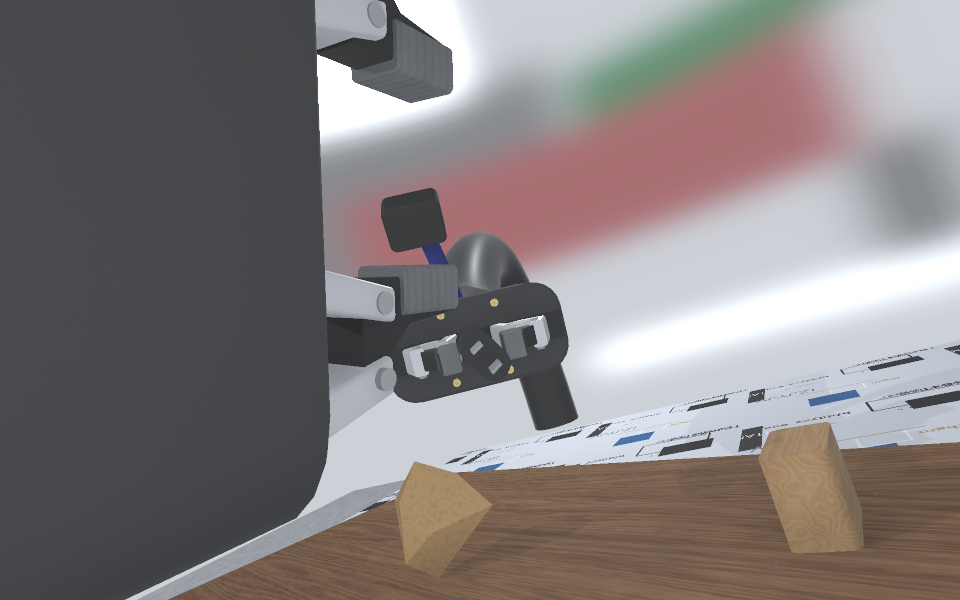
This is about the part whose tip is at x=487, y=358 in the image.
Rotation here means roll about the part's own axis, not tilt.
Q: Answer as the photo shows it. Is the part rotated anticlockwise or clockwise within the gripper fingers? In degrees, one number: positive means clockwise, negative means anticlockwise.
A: -32
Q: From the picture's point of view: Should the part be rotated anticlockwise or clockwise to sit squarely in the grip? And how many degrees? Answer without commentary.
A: 32 degrees clockwise
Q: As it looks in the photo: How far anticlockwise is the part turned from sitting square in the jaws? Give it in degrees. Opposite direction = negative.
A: 32
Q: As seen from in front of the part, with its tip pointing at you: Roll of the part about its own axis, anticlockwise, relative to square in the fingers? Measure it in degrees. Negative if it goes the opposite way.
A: 32
